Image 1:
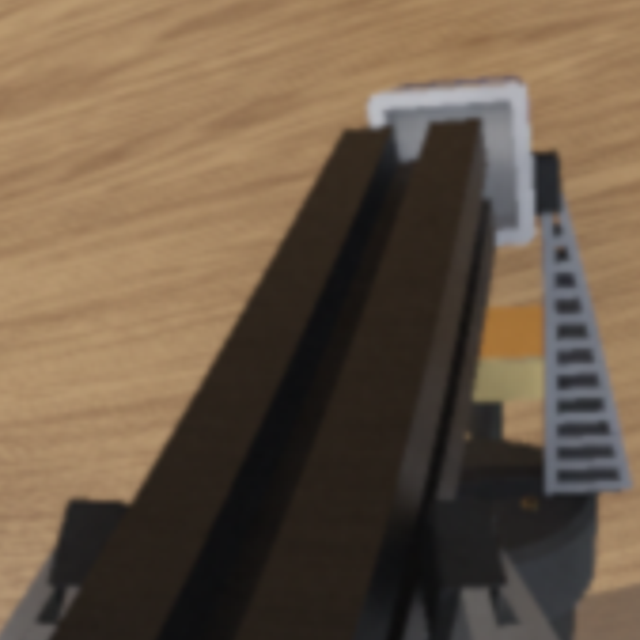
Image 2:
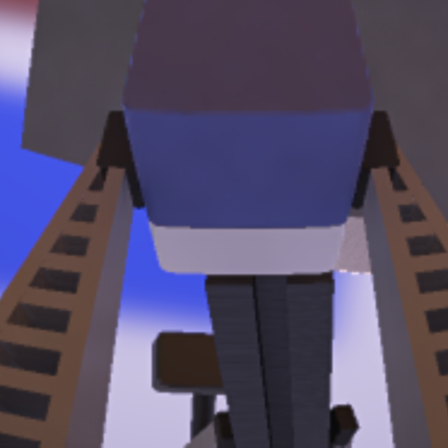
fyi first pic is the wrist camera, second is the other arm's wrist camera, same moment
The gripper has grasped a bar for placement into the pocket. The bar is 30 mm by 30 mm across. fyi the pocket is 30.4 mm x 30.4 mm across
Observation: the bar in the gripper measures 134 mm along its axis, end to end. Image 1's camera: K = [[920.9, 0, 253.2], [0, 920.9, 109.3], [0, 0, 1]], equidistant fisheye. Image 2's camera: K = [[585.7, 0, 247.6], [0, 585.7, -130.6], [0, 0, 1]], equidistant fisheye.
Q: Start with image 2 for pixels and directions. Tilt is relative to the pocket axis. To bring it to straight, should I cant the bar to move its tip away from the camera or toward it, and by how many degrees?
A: Tip toward the camera, 17.0°
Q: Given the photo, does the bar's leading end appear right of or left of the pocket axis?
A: right
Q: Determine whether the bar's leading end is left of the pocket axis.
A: no
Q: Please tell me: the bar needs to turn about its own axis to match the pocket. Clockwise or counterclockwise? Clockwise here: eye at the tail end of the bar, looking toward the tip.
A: clockwise
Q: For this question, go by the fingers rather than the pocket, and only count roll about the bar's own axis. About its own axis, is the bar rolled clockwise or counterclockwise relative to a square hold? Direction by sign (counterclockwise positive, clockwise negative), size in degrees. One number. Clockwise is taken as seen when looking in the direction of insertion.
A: 11.8
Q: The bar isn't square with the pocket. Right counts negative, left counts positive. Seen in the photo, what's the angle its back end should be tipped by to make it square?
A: 4.5°
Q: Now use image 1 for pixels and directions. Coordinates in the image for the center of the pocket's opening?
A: x=451, y=169
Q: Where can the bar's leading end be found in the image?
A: x=421, y=186
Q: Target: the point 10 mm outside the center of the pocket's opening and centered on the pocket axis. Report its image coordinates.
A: x=448, y=175
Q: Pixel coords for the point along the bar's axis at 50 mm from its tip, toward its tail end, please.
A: x=380, y=314
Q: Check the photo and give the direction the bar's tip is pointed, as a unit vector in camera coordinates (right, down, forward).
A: [0.30, -0.36, 0.88]
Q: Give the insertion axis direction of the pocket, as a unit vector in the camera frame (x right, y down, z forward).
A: [0.27, -0.07, 0.96]
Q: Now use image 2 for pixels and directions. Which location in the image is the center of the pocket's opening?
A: x=248, y=204
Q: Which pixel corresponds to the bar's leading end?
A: x=270, y=243
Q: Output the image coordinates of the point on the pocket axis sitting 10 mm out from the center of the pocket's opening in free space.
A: x=248, y=225
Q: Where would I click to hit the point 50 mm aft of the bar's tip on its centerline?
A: x=278, y=351
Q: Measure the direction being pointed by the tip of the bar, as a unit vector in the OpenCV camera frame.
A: [-0.07, -0.99, -0.13]
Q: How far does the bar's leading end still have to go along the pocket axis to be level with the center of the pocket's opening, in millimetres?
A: 17.5 mm
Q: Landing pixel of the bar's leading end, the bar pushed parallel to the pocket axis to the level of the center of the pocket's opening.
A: x=272, y=208
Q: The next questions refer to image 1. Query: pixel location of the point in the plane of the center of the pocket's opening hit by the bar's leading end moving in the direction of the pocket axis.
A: x=428, y=175
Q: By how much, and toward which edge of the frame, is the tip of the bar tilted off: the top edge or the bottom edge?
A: 17.4° toward the top edge
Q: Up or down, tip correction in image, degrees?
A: Down 17.4°
